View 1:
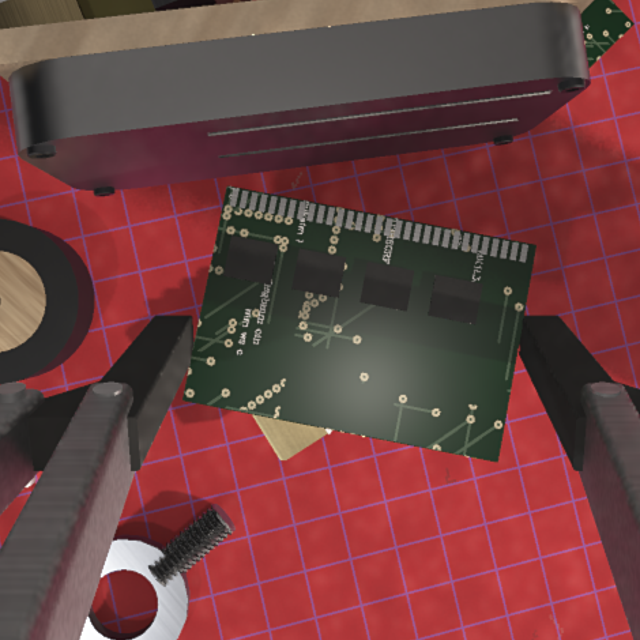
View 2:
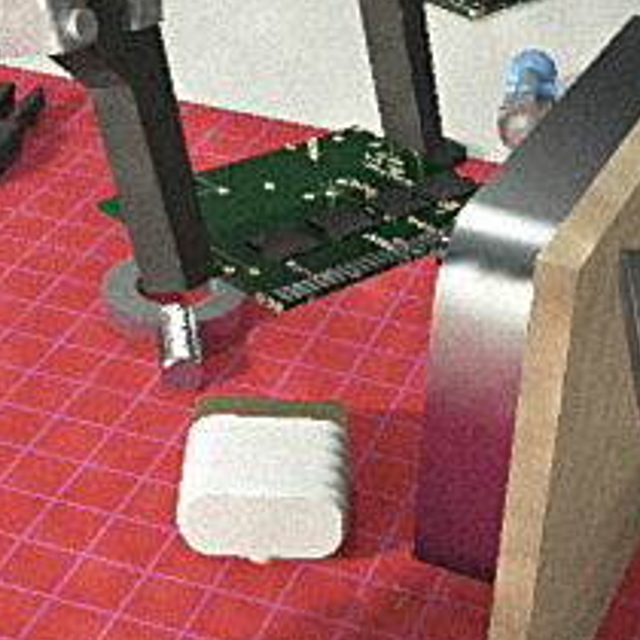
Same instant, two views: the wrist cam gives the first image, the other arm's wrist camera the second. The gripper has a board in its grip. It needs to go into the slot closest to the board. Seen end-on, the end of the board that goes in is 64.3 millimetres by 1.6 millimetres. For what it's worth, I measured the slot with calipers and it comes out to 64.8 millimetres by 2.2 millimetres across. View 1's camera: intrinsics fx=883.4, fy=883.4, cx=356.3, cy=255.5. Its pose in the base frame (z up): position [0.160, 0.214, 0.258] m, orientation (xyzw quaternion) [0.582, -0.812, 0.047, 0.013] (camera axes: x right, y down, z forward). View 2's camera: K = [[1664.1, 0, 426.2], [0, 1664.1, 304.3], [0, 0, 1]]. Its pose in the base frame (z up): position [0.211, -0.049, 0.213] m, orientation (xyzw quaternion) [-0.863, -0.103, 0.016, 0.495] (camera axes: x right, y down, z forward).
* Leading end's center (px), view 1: (381, 215)
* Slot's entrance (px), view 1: (371, 137)
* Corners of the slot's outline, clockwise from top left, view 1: (222, 155), (516, 118), (514, 120), (223, 157)
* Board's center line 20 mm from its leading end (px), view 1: (362, 311)
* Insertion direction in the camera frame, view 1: [-0.14, -0.99, 0.05]
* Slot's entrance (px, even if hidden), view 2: (511, 323)
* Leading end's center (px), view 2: (418, 256)
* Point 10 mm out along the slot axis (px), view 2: (454, 308)
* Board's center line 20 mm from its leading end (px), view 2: (332, 212)
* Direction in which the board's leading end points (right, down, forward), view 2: [0.75, 0.39, -0.53]
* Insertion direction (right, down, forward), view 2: [0.92, 0.25, -0.29]
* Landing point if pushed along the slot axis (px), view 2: (517, 282)
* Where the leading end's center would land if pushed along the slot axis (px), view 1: (369, 131)
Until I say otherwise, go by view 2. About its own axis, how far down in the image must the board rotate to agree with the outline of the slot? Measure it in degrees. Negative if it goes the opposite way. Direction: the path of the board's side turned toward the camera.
5
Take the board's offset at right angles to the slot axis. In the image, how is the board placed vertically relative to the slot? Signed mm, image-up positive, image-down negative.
+7 mm
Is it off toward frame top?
Yes
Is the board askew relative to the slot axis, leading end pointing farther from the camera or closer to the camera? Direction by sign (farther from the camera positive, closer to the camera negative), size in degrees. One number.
-16
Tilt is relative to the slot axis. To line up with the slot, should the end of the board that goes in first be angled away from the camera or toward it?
away
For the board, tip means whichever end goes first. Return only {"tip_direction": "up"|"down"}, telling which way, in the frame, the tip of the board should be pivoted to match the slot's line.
{"tip_direction": "up"}
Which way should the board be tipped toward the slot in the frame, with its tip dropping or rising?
rising
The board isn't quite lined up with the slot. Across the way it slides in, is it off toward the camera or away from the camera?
toward
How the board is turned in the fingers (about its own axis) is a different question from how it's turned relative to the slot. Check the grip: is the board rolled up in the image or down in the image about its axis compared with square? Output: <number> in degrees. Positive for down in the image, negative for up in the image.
0
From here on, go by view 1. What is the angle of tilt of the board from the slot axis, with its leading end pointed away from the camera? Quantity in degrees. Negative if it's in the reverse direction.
3
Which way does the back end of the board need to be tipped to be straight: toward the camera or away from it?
The back end needs to be tipped away from the camera.
